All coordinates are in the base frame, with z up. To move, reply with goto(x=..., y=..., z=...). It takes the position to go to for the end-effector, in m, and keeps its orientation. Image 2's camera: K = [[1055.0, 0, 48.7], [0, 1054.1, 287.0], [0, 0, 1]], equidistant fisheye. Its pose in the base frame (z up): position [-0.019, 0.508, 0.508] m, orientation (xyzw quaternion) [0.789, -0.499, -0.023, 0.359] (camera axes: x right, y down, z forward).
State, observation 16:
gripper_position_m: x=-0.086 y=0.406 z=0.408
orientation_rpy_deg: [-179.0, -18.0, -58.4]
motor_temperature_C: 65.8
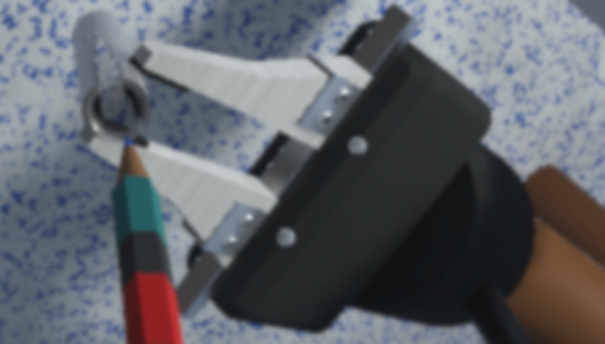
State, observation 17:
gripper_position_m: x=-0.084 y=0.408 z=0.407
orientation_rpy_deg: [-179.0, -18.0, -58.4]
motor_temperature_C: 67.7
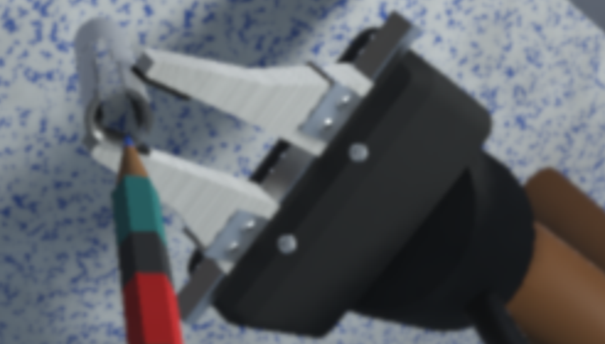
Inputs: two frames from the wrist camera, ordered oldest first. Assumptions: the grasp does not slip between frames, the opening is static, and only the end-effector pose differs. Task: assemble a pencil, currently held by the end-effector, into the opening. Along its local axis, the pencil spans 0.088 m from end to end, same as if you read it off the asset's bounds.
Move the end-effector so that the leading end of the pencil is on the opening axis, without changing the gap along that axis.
goto(x=-0.087, y=0.406, z=0.408)
